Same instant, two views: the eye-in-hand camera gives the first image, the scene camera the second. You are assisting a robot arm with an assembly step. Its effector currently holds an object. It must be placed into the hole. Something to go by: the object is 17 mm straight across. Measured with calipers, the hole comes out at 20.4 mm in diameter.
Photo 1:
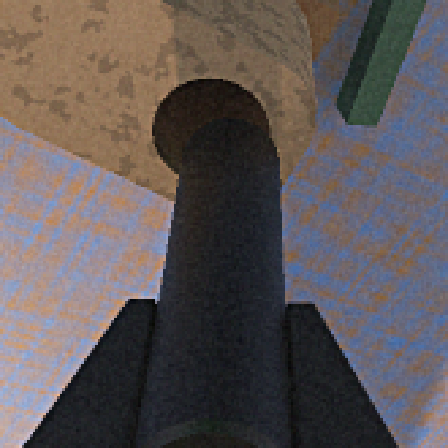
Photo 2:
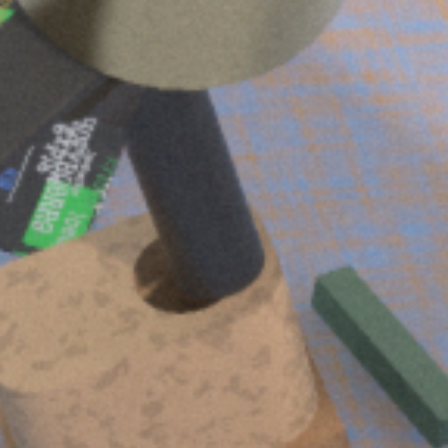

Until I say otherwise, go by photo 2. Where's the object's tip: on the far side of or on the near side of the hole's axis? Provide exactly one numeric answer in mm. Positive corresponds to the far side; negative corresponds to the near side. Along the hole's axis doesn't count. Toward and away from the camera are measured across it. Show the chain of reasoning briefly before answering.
Photo 2: tip at (220, 268), hole at (187, 269)
Photo 1: tip at (230, 161), hole at (211, 132)
Let g be the gap along the axis, d the offset away from photo 2's camera, and s the offset to the right in photo 2
s ≈ 5.8 mm
In photo 2 it looks -1.4 mm out along the axis: 0.66 g + 0.76 d = -1.4
In photo 1 it looks 4.7 mm out along the axis: 0.44 g - 0.79 d + 0.42 s = 4.7
Solving: g = 0.7 mm, d = -2.5 mm
So: -2.5
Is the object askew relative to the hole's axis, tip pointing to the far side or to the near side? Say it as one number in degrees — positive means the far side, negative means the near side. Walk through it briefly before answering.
If it were straight, the object would be seen about 41° from end-on
It's seen about 45° from end-on
Its back end leans 45 - 41 = 4° to the far side, so its tip points to the near side
So: -4
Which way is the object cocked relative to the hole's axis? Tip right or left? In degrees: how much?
right, 2°
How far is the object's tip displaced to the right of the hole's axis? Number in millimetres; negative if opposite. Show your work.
Tip at (220, 268), hole at (187, 269)
Gap along the axis ≈ 0.7 mm
Pushed straight in, it lands at (221, 270)
Its miss has a component of 31.8 px right
Scale that way ≈ 5.53 px/mm
Offset = 31.8 / 5.53 = 5.8 mm
So: 5.8
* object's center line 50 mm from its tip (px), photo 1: (221, 308)
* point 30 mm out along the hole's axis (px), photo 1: (201, 220)
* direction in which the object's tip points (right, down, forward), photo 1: [0.01, -0.45, 0.89]
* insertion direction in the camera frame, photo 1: [0.01, -0.52, 0.85]
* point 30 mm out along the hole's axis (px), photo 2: (154, 163)
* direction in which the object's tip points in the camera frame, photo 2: [0.35, 0.71, 0.62]
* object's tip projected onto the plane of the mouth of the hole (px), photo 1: (230, 160)
